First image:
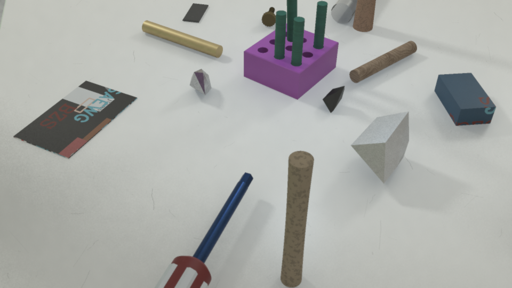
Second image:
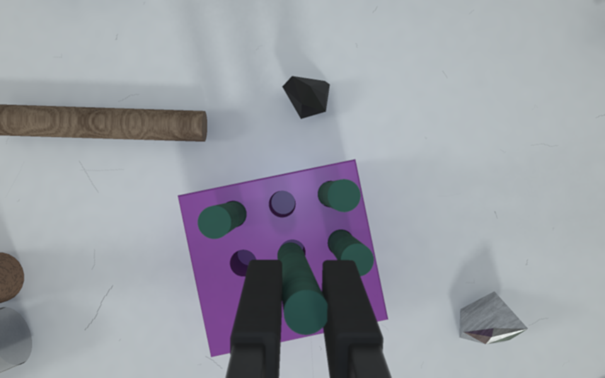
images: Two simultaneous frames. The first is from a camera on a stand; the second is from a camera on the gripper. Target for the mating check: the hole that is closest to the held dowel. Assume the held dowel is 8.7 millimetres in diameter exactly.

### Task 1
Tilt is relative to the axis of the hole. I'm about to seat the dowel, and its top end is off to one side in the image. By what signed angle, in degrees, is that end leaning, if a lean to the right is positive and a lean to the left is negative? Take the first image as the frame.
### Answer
-3°

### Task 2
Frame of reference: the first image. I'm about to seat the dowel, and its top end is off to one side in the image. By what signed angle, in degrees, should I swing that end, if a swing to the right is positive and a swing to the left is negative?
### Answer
3°

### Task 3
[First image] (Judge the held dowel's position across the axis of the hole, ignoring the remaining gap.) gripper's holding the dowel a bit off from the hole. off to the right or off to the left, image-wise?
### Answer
to the right

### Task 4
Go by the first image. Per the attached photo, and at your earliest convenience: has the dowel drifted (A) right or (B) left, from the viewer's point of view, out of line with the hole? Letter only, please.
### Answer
A
